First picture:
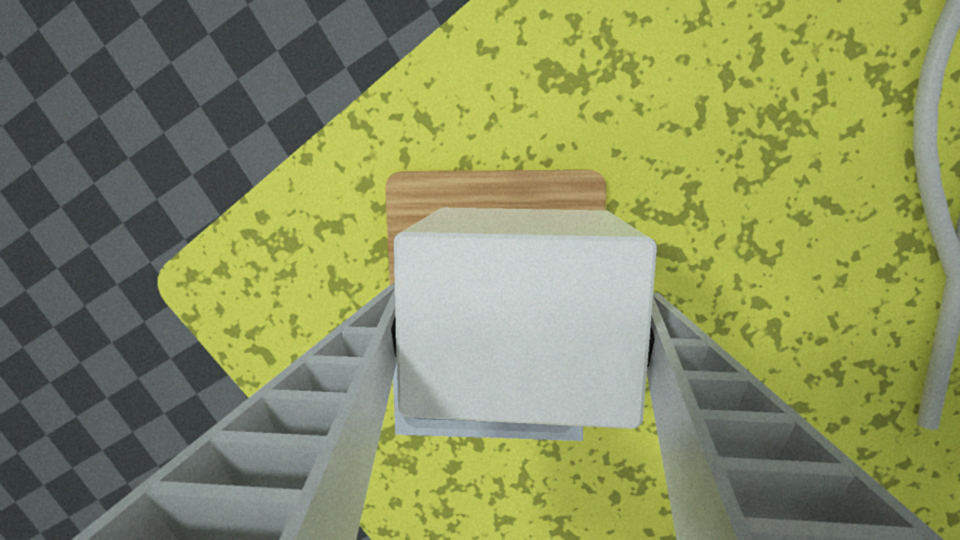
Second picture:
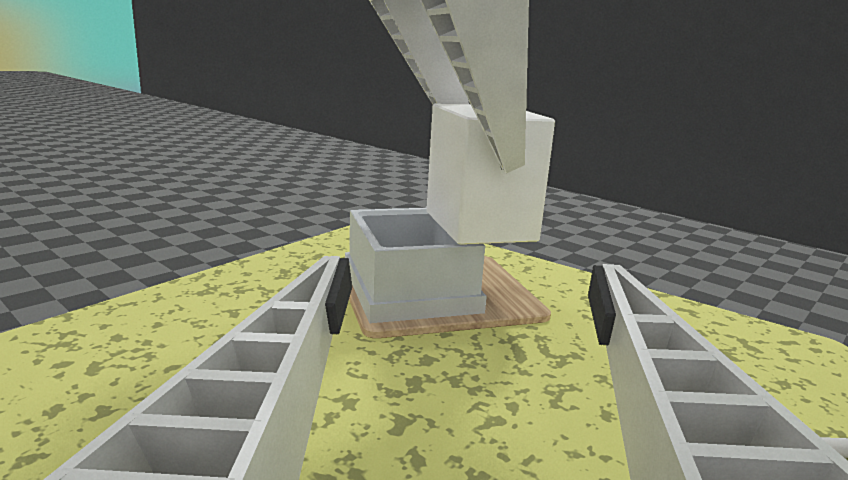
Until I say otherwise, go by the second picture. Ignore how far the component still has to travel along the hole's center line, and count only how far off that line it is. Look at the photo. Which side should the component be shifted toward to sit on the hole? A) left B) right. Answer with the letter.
A
